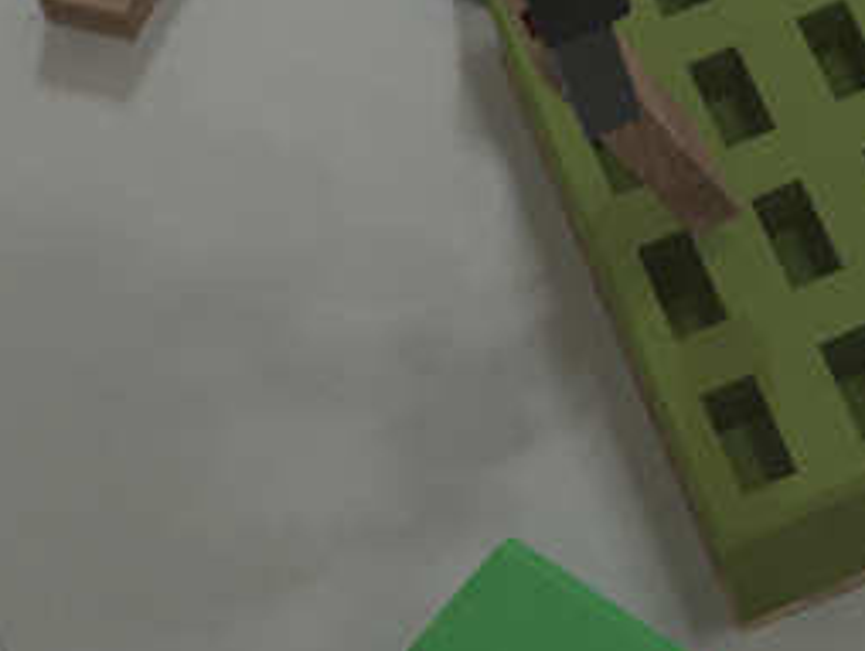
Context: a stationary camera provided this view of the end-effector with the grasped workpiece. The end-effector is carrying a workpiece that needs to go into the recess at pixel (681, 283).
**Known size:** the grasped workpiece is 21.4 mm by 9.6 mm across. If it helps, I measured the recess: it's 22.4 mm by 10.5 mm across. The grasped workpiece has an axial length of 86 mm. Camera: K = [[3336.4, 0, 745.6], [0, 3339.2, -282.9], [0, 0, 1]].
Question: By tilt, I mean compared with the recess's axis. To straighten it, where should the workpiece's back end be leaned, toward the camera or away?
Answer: It should be leaned away from the camera.

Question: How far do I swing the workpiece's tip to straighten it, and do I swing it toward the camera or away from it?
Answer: 12°, toward the camera

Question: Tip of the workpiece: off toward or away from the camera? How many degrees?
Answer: Away, 12°

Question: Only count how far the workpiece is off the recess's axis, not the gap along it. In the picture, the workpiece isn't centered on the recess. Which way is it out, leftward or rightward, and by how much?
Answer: Rightward, 9 mm

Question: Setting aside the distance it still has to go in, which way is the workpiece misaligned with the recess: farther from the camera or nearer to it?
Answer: Farther

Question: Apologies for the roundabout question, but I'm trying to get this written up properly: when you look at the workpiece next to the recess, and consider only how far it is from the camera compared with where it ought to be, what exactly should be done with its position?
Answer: Move it closer to the camera

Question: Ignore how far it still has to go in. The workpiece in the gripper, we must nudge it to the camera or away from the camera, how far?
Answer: To the camera, 13 mm.

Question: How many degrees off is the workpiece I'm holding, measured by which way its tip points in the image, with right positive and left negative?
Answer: 10°

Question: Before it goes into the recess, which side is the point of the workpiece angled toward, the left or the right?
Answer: It's angled toward the right.

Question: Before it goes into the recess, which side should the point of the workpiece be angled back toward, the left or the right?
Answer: It should be angled back toward the left.
